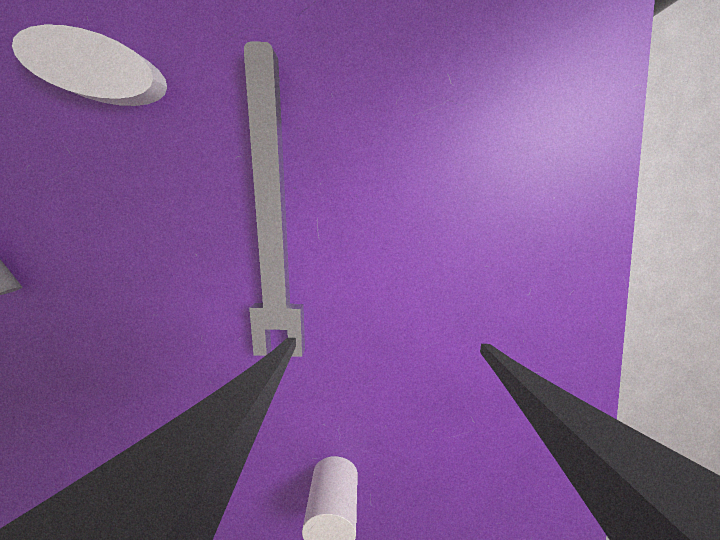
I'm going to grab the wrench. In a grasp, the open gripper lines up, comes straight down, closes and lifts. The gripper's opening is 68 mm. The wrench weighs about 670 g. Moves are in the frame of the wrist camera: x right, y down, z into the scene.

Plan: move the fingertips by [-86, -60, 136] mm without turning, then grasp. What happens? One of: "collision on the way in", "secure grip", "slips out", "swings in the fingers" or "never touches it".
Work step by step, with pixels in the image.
Open fingertips: [239, 233] and [314, 235]
Their height above the table: 8 mm
Way in: clear.
The fingers overlap it by 5 mm from their tips.
Width at the pads: 21 mm
Once gripped, the pads press on it head-on.
Weight: about 670 g
Center of mass: [272, 234], 1 mm horizontally from the middle of where it's gripped
The pads can hold that.
Answer: secure grip

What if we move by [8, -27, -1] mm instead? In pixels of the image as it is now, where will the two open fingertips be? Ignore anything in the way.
[317, 268] and [504, 273]

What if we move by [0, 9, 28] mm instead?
[310, 344] and [452, 348]

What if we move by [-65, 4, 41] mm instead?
[192, 327] and [319, 331]

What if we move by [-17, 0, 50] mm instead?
[288, 316] and [408, 320]
